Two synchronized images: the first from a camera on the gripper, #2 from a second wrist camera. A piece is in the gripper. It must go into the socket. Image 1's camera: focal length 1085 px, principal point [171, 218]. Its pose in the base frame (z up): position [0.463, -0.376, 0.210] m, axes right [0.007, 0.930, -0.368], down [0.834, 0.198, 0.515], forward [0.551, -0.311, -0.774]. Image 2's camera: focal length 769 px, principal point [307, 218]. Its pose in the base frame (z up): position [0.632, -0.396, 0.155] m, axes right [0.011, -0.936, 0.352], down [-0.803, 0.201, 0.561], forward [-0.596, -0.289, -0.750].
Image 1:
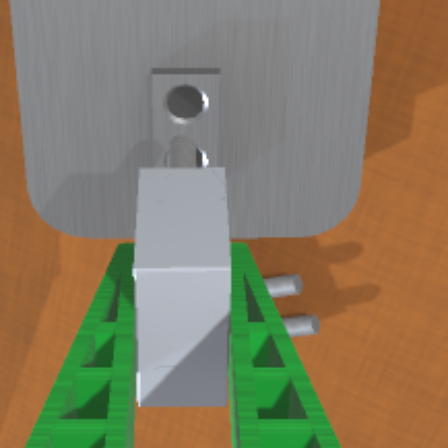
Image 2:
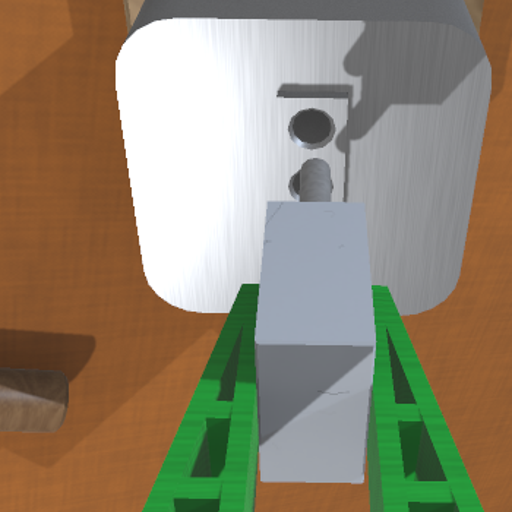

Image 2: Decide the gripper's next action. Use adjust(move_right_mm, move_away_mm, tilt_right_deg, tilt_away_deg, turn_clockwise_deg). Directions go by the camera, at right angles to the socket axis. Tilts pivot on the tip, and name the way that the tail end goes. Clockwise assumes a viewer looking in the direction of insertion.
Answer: adjust(-0.7, 0.7, 0, 0, 0)
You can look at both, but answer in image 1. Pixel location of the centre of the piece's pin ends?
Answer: [182, 177]
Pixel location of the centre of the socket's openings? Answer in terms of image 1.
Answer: [185, 133]
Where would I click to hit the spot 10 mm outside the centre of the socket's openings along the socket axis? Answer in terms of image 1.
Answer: [185, 161]
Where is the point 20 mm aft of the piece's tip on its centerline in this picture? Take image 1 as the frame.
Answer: [182, 243]
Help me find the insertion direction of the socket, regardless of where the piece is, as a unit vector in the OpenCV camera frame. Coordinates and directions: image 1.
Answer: [0.01, -0.55, 0.83]
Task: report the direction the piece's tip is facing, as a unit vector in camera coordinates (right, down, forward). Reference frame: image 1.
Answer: [0.01, -0.55, 0.83]
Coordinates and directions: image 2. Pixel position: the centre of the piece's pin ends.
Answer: [314, 201]
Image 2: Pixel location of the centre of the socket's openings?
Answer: [311, 158]
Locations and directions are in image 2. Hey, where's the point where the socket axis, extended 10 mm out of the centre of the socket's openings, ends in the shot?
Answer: [310, 190]
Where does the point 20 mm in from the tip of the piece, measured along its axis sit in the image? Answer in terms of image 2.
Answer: [314, 283]
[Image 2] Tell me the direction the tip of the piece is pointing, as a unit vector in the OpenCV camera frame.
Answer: [0.01, -0.59, 0.80]
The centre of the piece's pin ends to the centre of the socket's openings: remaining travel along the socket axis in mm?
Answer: 14.2 mm
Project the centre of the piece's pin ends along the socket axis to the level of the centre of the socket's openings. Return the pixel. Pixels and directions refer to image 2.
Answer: [315, 155]
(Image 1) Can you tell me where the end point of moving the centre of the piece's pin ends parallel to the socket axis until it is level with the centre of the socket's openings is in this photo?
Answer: [182, 136]
